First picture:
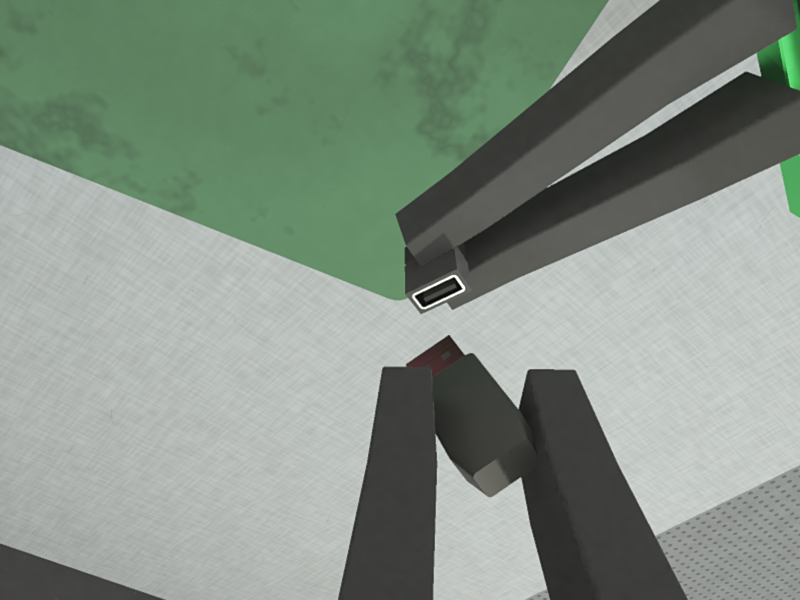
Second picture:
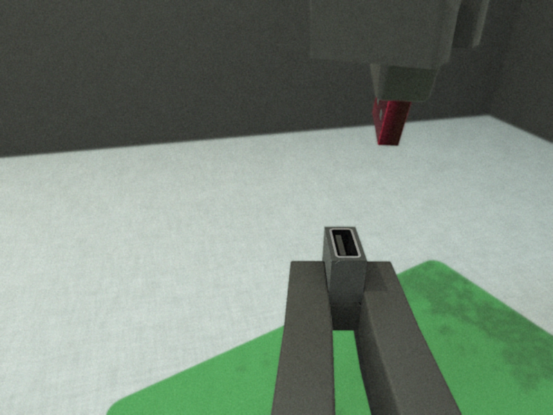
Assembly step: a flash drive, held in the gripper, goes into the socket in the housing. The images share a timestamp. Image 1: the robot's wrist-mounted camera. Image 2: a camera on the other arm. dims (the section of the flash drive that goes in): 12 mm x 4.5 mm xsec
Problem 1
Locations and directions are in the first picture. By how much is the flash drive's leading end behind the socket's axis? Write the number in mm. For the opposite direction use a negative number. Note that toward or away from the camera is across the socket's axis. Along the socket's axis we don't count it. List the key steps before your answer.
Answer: The first picture: leading end at (431, 355), socket at (438, 292)
The second picture: leading end at (384, 128), socket at (344, 242)
Let g be the gap along the axis, d the offset away from the first picture's camera, and s the offset to the right in the first picture
s ≈ -2.9 mm
In the first picture it looks 14.0 mm out along the axis: 0.62 g + 0.78 d + 0.01 s = 14.0
In the second picture it looks 6.5 mm across the axis (right is positive): -0.97 d - 0.25 s = 6.5
Solving: g = 30.1 mm, d = -6.0 mm
=> -6.0
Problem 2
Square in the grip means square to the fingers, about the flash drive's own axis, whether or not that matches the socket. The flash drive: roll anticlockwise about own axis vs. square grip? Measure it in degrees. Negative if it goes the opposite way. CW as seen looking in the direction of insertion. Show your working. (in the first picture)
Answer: Across its leading end, its midline runs from (409, 370) to (453, 340)
Square in the fingers, that would run from (406, 359) to (455, 351)
So it's rolled about 31° anticlockwise
=> 31
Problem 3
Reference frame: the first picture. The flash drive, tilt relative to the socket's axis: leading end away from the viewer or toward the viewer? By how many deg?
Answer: Away, 10°
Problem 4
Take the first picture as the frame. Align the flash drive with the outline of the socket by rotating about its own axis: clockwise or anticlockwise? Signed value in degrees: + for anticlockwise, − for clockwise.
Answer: 4
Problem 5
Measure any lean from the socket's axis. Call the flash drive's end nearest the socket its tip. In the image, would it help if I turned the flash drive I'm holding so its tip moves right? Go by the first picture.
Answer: Yes
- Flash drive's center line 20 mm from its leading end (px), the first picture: (466, 408)
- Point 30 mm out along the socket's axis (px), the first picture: (445, 372)
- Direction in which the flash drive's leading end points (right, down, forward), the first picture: [-0.31, -0.44, 0.84]
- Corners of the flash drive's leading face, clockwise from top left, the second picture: (372, 112), (391, 113), (398, 147), (377, 146)
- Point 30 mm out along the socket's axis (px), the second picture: (355, 128)
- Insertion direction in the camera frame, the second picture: [0.00, 0.88, 0.47]
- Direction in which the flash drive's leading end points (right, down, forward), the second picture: [0.00, 0.66, 0.75]
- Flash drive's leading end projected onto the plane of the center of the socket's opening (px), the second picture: (369, 242)
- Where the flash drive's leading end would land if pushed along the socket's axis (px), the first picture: (426, 275)
